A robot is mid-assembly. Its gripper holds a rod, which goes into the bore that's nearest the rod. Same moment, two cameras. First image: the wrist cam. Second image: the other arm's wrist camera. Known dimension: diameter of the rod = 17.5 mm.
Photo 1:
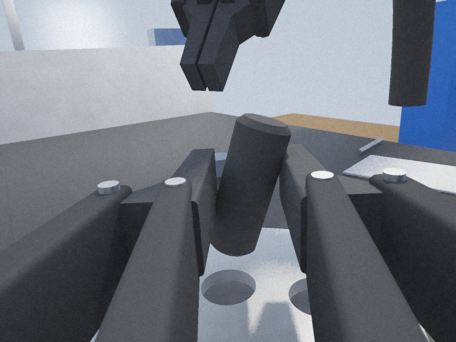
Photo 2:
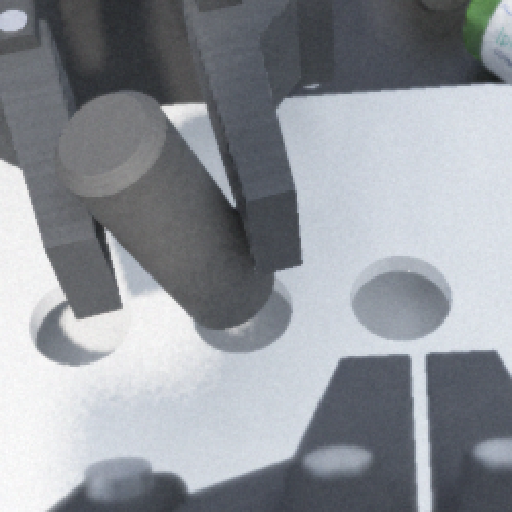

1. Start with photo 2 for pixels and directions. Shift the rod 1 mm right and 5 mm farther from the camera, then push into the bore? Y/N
No. Swing the rod's rear end 17.3 deg right, pivoting on its tip. Then make that move, and guide it straight in.
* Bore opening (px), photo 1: (228, 285)
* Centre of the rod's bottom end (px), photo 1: (230, 244)
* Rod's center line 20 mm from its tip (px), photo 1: (244, 193)
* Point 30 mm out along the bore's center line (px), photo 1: (222, 207)
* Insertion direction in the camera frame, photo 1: [0.06, 0.95, 0.32]
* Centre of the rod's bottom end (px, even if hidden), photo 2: (232, 289)
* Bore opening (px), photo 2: (241, 309)
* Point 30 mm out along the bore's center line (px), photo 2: (222, 209)
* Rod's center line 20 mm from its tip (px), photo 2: (182, 229)
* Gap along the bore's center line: 14 mm
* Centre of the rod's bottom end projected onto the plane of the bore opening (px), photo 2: (240, 330)
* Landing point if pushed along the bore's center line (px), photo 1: (232, 277)

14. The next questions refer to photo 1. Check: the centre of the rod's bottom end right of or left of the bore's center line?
Right
